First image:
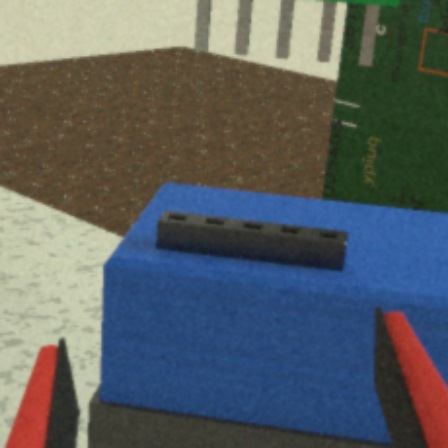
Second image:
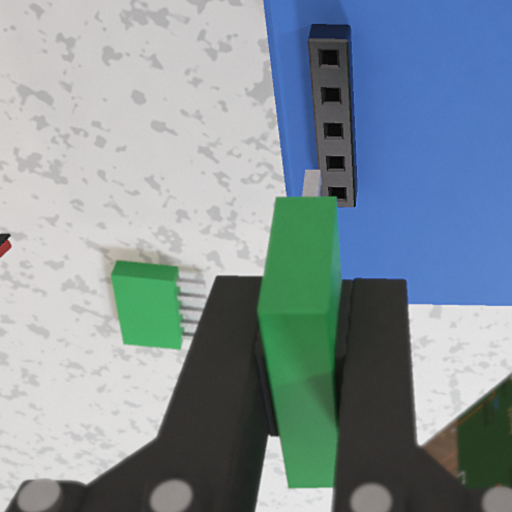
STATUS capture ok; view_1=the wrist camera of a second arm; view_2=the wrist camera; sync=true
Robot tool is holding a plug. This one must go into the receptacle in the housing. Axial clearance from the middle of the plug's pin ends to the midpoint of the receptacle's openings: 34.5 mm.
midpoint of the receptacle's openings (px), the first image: x=252, y=225
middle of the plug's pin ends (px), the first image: x=281, y=57
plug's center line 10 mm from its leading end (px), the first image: x=287, y=3
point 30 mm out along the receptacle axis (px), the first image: x=267, y=80
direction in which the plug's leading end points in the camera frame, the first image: [-0.06, 0.91, 0.42]
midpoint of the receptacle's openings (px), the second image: x=333, y=131
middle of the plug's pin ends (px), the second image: x=319, y=250
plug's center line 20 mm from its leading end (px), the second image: x=312, y=333
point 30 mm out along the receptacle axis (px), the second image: x=319, y=224
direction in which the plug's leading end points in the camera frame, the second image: [-0.03, -0.71, 0.71]
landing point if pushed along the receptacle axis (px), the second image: x=335, y=141
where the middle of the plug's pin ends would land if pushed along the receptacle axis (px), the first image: x=264, y=226
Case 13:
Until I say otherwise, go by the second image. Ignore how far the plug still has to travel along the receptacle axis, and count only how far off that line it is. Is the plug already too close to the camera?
No
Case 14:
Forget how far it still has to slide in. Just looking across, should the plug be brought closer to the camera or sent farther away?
closer
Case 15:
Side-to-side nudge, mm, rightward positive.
-0.7 mm
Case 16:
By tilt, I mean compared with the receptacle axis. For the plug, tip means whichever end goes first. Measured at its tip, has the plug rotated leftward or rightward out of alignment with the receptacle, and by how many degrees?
Leftward, 2.0°
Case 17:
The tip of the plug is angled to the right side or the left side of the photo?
It is angled to the left side.
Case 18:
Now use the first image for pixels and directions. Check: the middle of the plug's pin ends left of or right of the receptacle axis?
right
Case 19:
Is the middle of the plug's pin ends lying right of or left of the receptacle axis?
right
